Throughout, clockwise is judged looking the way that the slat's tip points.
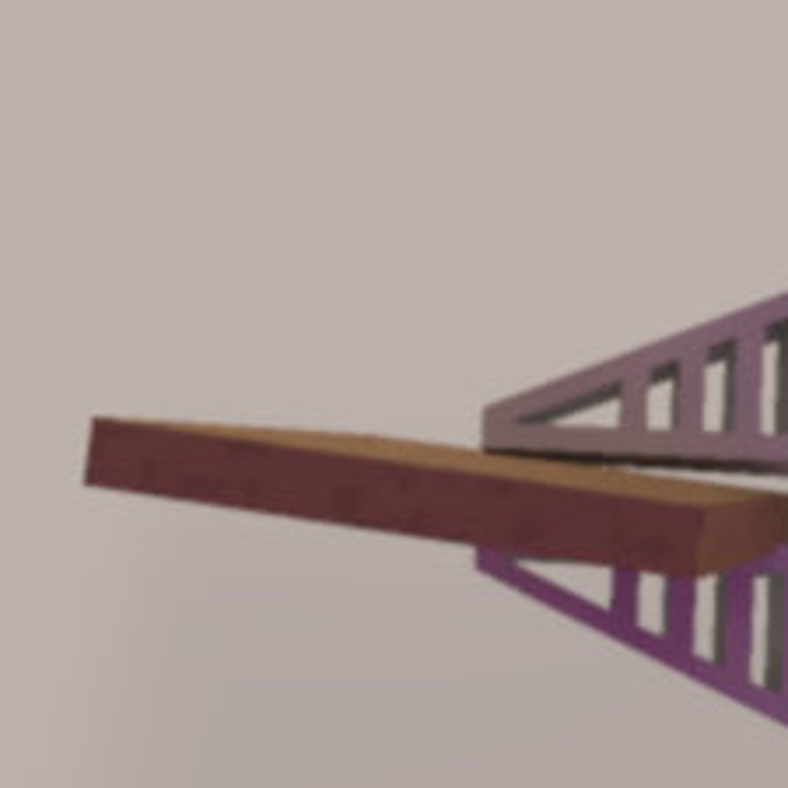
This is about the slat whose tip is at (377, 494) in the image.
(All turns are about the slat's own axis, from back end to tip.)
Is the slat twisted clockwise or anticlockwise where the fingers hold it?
Anticlockwise
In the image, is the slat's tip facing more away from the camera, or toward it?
Toward
